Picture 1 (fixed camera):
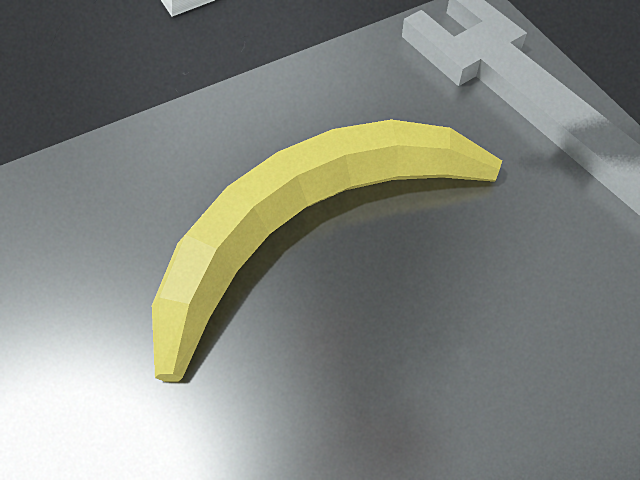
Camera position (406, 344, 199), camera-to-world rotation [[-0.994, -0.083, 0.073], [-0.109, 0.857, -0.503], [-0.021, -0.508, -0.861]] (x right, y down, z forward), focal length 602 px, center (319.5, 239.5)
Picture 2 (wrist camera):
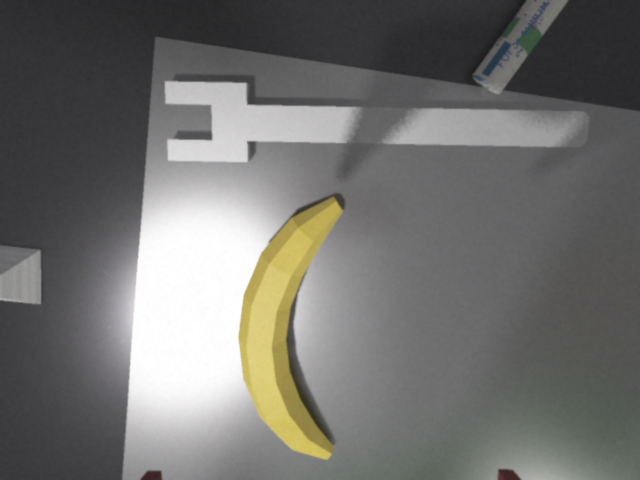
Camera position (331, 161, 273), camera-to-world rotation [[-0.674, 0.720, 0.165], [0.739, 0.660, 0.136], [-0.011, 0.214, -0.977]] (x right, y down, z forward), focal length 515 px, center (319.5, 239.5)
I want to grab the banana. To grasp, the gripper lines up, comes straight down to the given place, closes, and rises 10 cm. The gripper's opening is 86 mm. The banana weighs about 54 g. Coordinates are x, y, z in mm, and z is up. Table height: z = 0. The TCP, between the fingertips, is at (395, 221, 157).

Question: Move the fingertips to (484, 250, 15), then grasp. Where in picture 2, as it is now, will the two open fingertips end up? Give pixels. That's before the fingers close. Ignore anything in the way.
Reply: (183, 443) and (335, 442)

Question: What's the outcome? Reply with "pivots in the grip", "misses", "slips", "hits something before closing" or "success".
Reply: slips

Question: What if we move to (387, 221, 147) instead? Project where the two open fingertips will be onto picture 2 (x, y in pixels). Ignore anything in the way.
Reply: (192, 435) and (507, 434)

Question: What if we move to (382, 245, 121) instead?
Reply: (278, 425) and (541, 423)

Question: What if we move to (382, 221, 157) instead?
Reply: (195, 444) and (537, 443)

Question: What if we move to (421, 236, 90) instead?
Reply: (205, 431) and (422, 430)

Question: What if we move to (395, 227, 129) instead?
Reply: (205, 431) and (481, 430)

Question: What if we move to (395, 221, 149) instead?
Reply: (171, 460) and (487, 458)

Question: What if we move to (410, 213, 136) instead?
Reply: (132, 447) and (419, 446)
